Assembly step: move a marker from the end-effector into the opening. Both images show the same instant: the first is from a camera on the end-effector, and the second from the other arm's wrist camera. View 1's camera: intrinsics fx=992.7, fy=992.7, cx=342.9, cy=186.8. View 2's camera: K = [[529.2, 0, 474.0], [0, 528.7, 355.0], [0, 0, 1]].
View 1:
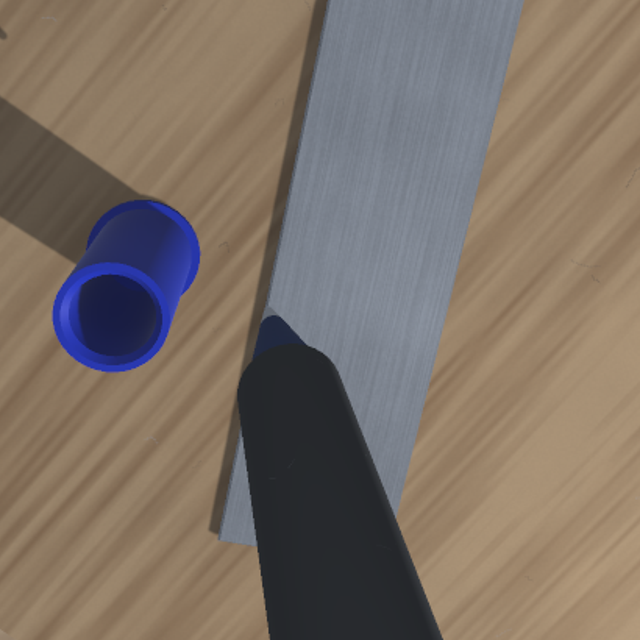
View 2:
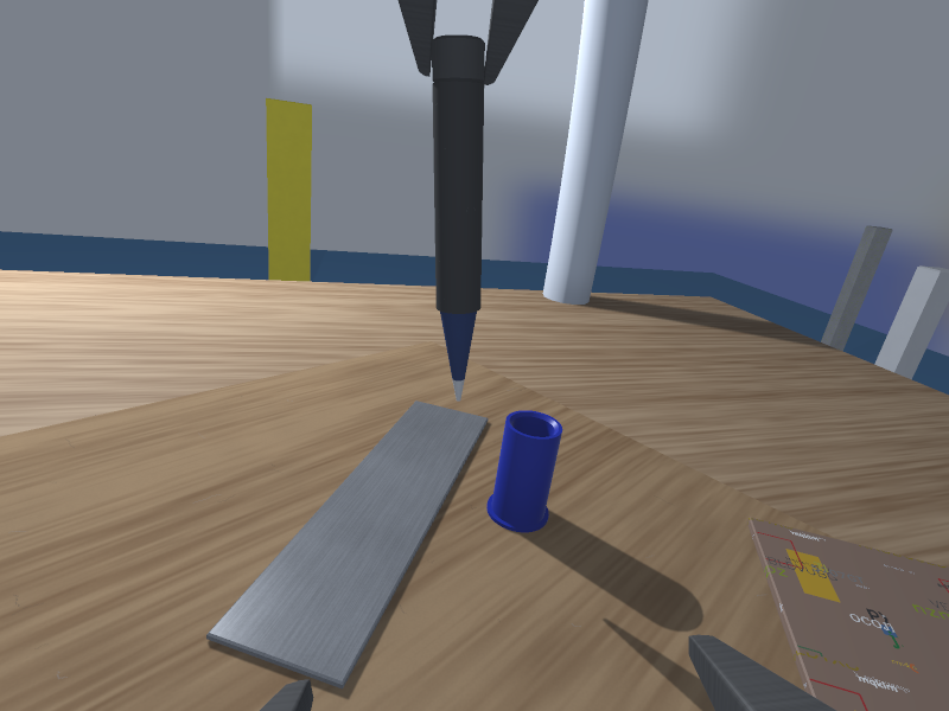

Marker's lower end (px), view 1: (268, 310)
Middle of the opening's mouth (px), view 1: (111, 318)
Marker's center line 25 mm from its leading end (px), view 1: (281, 358)
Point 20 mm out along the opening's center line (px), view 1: (91, 356)
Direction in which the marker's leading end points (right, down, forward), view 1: [-0.16, -0.22, 0.96]
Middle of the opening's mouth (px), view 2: (534, 424)
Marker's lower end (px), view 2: (458, 400)
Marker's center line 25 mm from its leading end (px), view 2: (458, 343)
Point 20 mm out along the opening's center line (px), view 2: (542, 381)
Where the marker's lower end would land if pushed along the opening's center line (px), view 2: (456, 417)
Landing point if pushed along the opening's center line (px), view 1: (269, 296)

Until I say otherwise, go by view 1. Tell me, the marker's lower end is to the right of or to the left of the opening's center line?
Right

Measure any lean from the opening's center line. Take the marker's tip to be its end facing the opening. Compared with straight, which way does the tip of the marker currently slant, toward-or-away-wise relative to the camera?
Away from the camera

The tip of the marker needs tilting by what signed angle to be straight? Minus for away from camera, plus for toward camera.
+3°

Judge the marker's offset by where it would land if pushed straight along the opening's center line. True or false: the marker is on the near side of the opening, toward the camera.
True

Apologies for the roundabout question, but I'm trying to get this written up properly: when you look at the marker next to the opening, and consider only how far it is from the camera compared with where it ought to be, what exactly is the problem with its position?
It's too close to the camera

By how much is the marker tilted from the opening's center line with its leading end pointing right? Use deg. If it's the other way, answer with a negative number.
-6

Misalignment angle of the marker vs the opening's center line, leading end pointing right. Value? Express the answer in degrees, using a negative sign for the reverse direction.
-6
